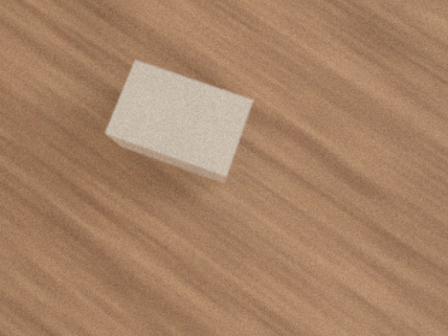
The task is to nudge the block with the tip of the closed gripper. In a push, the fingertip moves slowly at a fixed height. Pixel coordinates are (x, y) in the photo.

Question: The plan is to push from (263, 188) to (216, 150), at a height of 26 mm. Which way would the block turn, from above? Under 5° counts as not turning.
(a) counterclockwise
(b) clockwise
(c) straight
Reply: c
